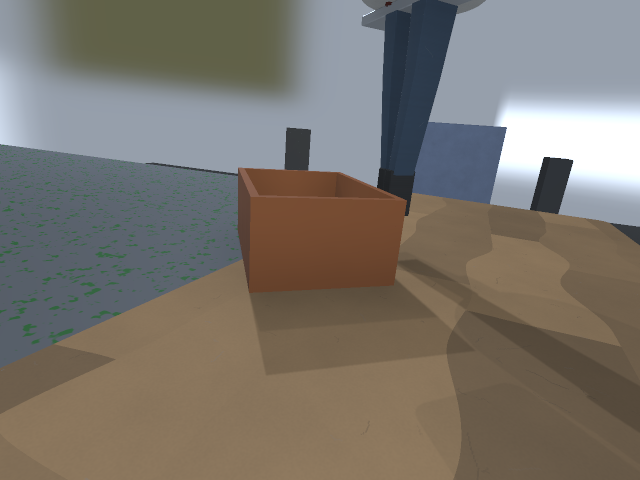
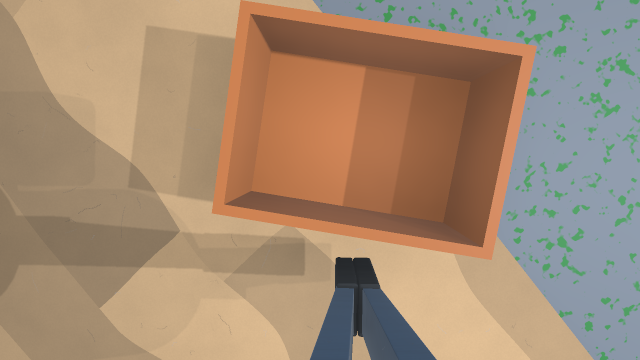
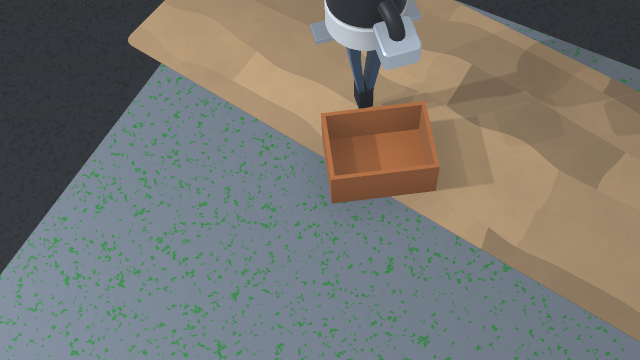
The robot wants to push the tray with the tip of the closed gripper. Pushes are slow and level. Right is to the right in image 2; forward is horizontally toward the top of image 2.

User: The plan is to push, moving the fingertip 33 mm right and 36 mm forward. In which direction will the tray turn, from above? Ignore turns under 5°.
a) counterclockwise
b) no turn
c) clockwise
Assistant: a
